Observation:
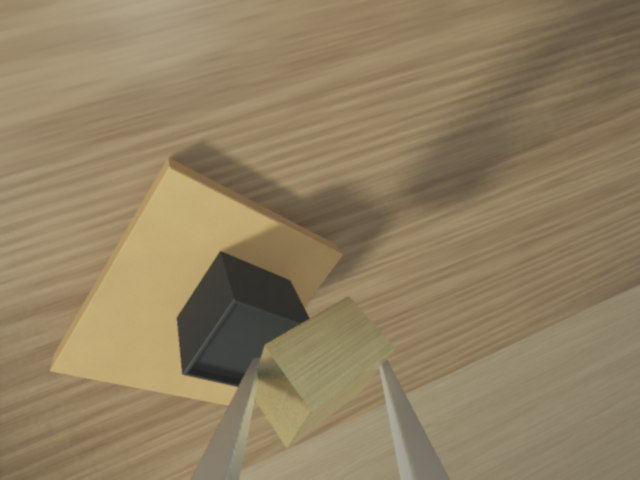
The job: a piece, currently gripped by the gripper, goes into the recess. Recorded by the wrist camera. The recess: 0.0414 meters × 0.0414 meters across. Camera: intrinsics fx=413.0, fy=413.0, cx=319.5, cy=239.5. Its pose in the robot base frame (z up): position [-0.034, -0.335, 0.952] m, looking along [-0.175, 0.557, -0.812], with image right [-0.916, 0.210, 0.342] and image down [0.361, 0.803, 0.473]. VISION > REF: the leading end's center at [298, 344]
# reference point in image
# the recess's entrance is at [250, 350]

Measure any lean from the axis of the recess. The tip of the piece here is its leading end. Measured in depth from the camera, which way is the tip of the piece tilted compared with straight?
Toward the camera
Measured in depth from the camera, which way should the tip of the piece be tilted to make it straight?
Away from the camera
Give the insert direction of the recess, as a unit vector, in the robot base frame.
[0.00, 0.00, -1.00]
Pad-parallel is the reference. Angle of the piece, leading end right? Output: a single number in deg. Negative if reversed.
-38
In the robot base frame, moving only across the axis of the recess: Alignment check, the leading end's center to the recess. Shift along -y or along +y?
+y
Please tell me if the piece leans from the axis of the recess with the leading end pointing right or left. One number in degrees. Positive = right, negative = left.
-15
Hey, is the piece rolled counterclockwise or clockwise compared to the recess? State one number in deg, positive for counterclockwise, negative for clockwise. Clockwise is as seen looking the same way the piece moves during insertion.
33
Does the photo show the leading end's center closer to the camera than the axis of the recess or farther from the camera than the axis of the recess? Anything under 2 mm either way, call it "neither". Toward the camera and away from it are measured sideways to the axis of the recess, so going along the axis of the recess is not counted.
Closer
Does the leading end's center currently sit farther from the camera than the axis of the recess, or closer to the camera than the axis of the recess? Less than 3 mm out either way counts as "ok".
Closer
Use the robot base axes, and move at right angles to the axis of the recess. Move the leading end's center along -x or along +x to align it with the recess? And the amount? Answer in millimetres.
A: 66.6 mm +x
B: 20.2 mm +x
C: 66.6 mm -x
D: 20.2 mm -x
B
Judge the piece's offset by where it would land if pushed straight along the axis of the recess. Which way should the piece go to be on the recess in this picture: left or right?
left
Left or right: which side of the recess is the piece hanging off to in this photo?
right
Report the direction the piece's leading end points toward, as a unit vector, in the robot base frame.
[0.24, -0.44, -0.86]
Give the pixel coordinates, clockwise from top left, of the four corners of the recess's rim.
[235, 303], [310, 329], [263, 391], [187, 373]
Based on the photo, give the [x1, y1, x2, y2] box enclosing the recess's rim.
[187, 303, 310, 391]
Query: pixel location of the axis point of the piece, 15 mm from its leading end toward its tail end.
[321, 374]
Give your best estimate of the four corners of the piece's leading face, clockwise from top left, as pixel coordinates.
[264, 344], [347, 296], [322, 343], [250, 390]
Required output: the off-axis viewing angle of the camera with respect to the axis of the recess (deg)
45
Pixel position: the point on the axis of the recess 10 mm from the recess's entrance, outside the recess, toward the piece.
[255, 366]
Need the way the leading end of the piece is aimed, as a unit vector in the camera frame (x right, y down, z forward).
[-0.61, -0.68, 0.41]
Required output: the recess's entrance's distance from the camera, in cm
20.0 cm
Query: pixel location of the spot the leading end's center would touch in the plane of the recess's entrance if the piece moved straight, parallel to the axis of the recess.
[282, 309]
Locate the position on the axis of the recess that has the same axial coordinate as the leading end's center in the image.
[262, 389]
